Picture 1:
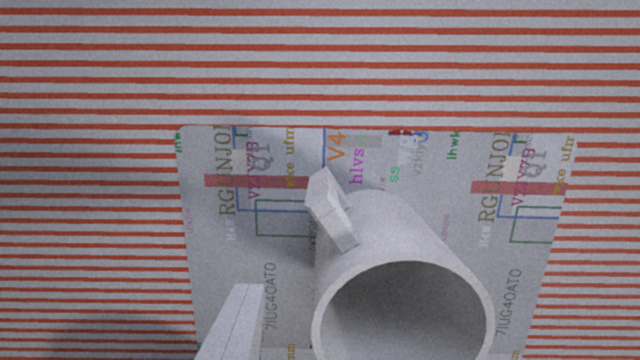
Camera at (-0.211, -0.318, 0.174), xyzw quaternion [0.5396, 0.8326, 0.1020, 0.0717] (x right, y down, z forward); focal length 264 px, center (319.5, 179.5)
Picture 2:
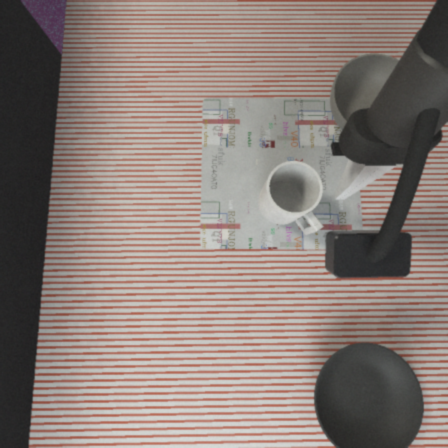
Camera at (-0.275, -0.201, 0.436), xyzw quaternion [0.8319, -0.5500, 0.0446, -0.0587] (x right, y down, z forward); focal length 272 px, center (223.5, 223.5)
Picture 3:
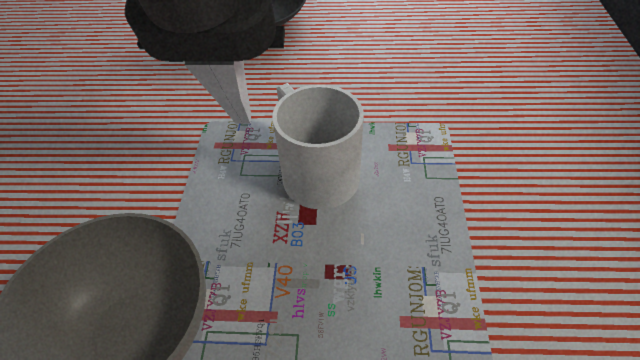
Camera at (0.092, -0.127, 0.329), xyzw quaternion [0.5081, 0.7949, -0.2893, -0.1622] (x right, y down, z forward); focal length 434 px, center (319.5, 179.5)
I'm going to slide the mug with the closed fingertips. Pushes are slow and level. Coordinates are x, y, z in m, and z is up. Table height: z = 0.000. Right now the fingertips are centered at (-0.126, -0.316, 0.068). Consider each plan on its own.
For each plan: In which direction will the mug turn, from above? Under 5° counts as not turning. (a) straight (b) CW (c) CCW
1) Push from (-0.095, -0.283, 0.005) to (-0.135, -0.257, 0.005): c
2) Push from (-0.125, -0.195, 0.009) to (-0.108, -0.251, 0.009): b
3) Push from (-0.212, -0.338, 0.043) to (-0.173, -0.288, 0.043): a
